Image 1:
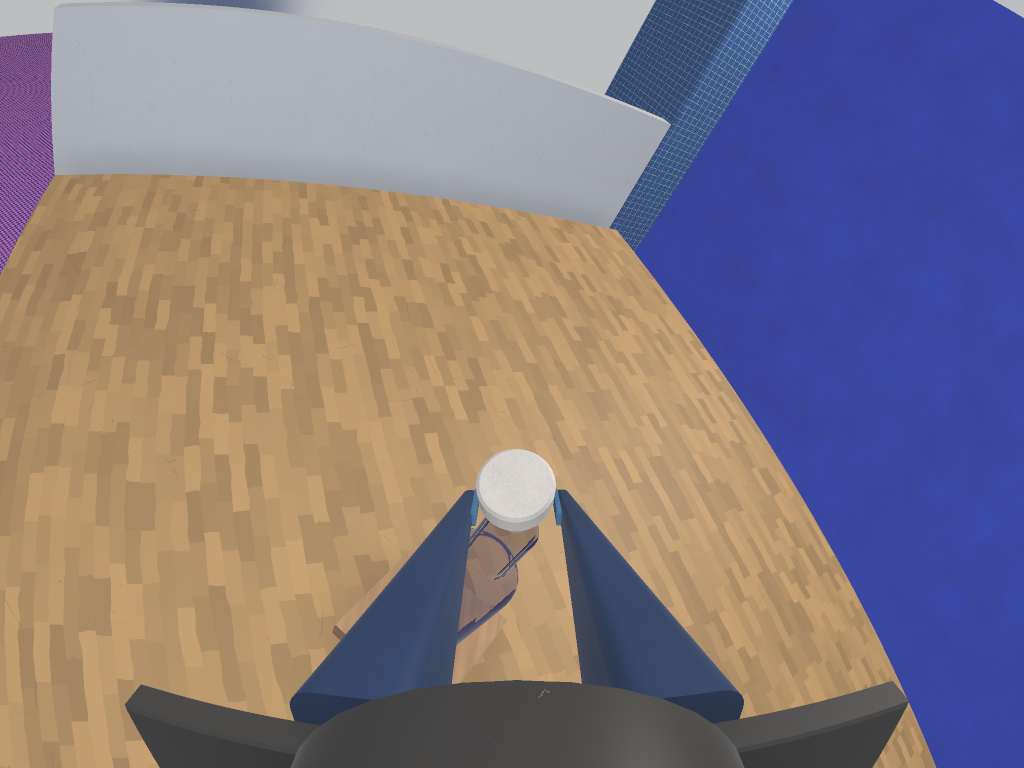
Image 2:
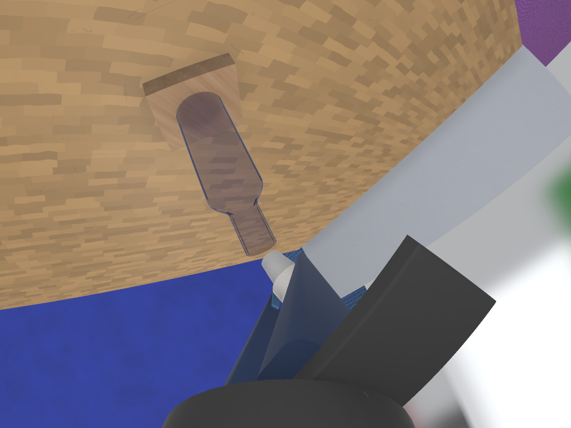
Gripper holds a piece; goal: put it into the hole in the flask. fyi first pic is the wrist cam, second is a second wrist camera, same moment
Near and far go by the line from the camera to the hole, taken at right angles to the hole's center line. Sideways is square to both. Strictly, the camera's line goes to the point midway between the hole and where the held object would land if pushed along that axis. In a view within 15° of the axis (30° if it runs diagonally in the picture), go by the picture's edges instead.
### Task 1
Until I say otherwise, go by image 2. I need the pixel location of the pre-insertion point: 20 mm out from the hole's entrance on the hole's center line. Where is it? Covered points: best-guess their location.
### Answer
[275, 278]
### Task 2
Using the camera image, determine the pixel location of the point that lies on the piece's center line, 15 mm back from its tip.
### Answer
[286, 275]
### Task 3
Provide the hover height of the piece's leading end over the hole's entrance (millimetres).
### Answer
8.8 mm
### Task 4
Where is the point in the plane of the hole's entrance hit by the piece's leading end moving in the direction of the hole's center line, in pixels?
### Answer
[264, 246]
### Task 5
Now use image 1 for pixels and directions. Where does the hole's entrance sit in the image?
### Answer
[513, 525]
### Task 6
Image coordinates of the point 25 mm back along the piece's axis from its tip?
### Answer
[515, 487]
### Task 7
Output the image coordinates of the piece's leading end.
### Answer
[516, 514]
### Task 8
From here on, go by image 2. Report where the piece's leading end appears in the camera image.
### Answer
[270, 259]
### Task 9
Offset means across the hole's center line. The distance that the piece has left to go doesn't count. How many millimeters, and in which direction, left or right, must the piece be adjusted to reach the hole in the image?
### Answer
2.2 mm, left
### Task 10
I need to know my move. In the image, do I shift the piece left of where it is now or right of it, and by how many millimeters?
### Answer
Left of it, 2.2 mm
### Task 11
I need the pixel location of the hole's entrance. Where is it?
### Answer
[261, 248]
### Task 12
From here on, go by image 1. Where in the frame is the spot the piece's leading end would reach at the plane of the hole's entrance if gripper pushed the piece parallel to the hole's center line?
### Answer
[506, 526]
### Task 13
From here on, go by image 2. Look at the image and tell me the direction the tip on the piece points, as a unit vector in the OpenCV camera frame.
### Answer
[-0.60, -0.52, 0.62]
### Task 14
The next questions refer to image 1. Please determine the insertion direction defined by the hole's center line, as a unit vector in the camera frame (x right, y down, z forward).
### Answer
[-0.38, 0.65, 0.66]
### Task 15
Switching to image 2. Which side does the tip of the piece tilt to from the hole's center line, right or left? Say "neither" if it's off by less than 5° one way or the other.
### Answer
Left
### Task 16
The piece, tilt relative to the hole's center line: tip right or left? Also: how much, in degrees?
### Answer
Left, 14°
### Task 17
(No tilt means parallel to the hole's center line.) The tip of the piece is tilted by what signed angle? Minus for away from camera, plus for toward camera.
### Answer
-21°
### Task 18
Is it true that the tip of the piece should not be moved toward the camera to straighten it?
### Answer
No
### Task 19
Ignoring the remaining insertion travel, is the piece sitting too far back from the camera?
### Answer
No.
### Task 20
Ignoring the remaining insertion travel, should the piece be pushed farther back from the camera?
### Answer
Yes.
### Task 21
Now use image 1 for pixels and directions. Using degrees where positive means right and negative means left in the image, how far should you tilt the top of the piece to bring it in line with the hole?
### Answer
12°
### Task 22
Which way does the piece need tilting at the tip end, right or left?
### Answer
Left
